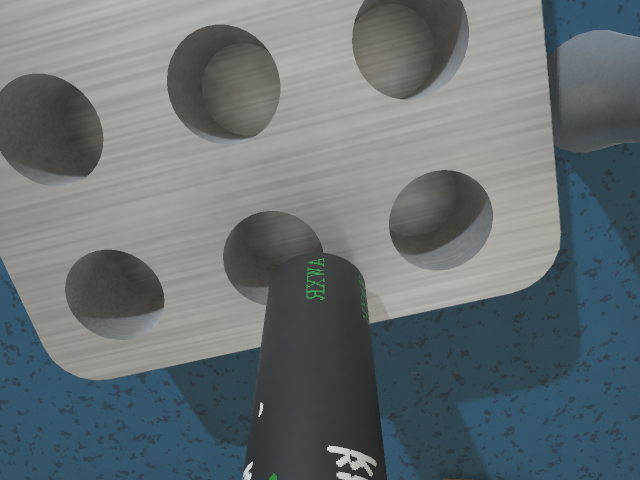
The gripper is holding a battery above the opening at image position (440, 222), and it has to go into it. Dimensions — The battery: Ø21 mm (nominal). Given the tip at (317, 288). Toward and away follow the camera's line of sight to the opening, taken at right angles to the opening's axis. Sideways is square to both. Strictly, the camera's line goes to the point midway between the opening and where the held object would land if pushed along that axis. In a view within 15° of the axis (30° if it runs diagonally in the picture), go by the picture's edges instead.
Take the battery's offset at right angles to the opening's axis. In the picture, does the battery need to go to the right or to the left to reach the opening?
It needs to go to the right.
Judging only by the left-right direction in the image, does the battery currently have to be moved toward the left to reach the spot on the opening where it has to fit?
No
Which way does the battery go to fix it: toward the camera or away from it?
Toward the camera, 2.7 mm.
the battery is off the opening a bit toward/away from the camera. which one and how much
away, 2.7 mm
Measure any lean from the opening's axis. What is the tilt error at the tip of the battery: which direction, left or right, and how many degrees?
Right, 8°
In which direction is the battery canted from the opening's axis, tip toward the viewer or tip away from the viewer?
toward
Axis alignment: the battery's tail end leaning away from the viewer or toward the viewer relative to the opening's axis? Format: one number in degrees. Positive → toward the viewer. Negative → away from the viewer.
-19
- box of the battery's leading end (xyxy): [269, 251, 365, 321]
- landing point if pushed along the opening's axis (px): (317, 280)
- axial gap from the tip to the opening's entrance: 4.4 mm
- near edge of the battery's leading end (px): (296, 254)
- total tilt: 20°
